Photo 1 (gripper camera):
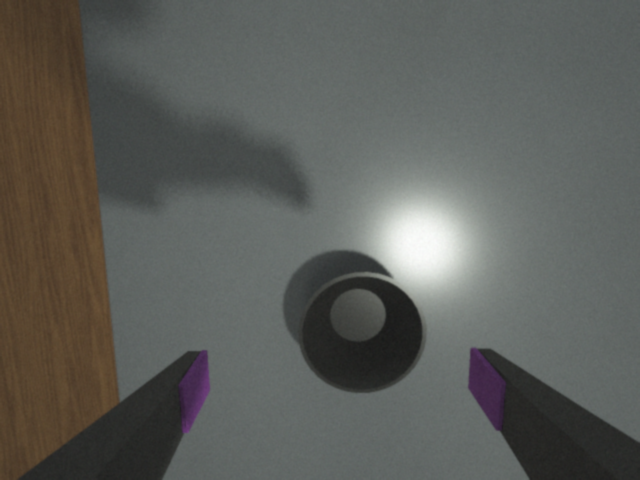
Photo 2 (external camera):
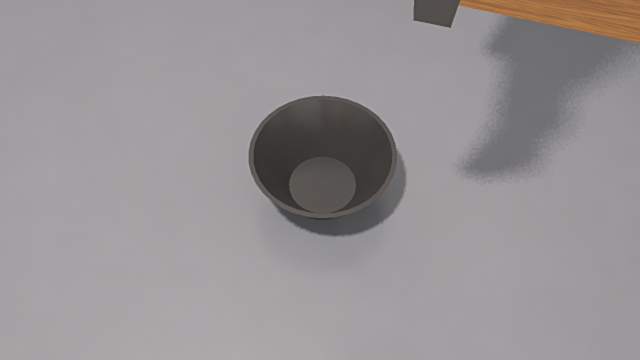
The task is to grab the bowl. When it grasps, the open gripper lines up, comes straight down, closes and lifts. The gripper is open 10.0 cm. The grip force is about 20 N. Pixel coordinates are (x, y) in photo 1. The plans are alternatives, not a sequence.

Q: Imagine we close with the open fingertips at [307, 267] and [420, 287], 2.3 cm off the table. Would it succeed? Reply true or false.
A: false

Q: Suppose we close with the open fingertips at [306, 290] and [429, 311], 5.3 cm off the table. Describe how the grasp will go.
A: The fingers miss it, and close on air.
